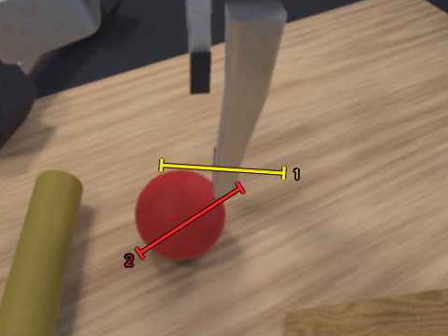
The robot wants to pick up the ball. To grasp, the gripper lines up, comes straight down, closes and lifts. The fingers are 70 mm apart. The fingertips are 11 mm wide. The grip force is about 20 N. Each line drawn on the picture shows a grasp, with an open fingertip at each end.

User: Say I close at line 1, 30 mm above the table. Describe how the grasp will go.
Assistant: The fingers miss it, and close on air.
